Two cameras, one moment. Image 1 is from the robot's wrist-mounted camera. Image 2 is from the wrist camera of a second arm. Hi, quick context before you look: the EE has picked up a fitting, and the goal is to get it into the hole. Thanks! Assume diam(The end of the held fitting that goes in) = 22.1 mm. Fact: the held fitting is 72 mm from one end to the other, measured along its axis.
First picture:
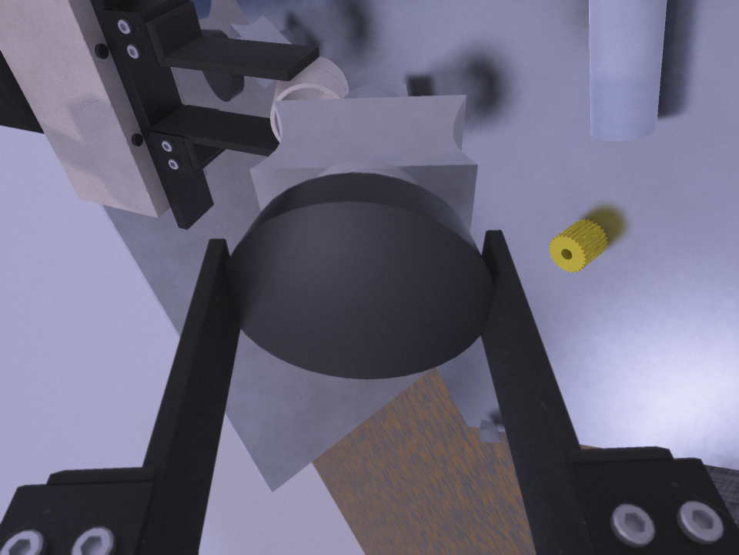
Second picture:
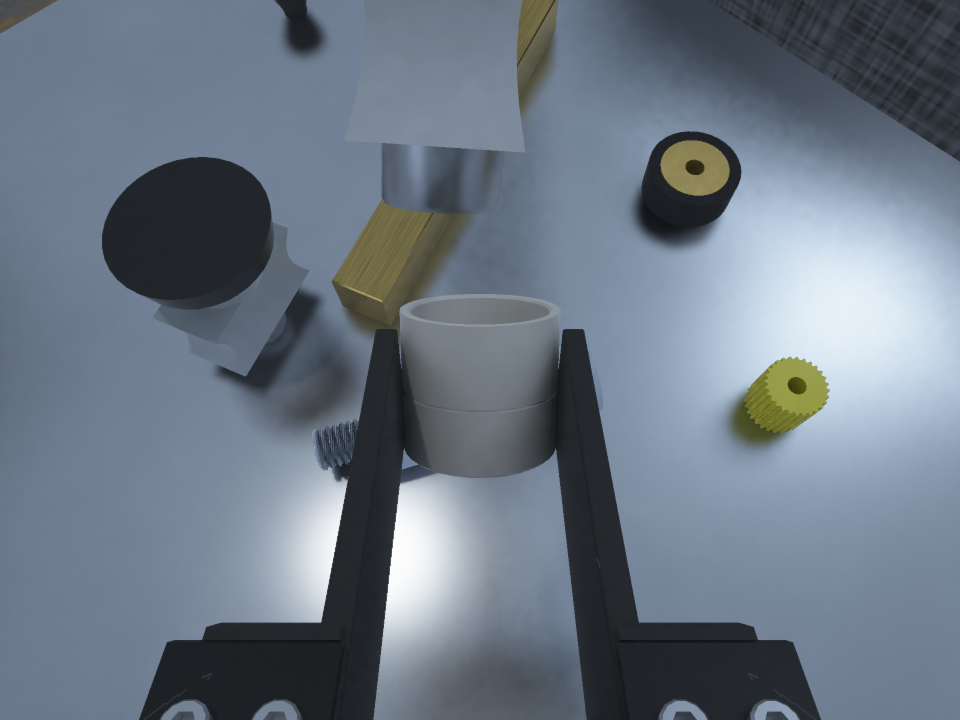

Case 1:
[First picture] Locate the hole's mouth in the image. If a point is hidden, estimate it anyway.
(310, 122)

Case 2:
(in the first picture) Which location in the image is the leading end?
(373, 118)

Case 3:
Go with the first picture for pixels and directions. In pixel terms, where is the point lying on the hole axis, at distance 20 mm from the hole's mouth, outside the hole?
(307, 153)

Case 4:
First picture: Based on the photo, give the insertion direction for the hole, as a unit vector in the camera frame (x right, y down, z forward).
[-0.04, -0.68, 0.73]

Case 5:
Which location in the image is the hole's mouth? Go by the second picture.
(479, 308)

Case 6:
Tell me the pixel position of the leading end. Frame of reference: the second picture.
(441, 204)

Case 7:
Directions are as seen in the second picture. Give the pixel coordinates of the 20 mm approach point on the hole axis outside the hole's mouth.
(479, 180)

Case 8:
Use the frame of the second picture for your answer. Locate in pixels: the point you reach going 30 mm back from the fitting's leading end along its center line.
(449, 23)

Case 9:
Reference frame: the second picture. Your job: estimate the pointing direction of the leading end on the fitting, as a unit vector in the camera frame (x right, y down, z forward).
[-0.06, 0.93, 0.36]

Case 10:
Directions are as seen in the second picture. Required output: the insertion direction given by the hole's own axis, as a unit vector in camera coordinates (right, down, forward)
[0.00, 0.96, 0.28]

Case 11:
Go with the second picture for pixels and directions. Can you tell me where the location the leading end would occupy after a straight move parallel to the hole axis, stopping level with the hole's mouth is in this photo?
(442, 286)

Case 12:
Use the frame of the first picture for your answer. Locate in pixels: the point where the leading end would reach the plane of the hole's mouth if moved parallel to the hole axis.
(370, 96)

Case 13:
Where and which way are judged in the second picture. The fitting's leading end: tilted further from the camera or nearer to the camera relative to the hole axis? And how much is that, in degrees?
Further, 5°

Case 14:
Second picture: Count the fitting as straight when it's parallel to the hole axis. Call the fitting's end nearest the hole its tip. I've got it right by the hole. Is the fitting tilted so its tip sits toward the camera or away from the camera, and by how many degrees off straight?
Tip away from the camera, 5°

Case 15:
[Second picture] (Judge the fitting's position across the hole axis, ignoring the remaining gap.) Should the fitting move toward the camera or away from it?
toward

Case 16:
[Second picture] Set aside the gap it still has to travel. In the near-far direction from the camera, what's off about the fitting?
It's too far from the camera.

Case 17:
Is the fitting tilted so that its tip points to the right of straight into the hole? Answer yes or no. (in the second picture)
no

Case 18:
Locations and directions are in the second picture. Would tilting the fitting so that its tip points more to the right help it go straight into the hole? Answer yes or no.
yes

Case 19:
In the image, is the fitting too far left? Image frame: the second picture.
Yes

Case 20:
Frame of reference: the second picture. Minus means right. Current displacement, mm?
6.5 mm

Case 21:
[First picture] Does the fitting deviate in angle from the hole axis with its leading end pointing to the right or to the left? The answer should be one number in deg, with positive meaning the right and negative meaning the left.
5
